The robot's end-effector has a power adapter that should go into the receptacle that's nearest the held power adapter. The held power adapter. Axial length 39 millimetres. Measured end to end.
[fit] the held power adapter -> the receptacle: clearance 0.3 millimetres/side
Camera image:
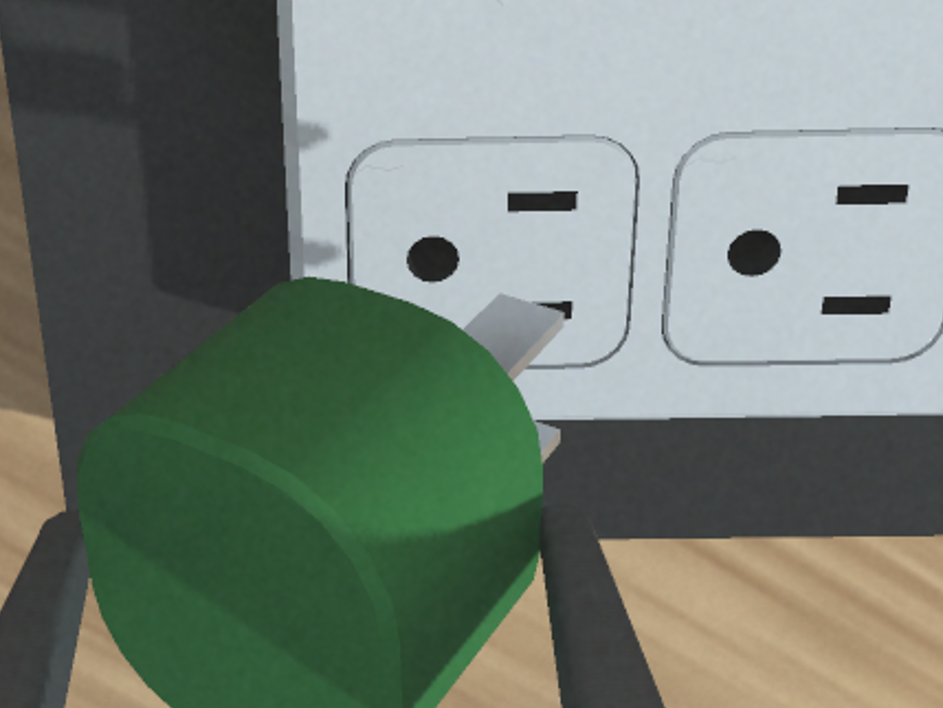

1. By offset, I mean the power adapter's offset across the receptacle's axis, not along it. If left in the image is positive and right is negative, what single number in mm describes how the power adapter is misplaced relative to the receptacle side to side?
+2 mm
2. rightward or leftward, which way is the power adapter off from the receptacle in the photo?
leftward
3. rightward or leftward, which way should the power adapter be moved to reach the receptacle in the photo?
rightward
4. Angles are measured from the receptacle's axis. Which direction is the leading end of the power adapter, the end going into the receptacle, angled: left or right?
right
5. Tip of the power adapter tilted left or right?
Right
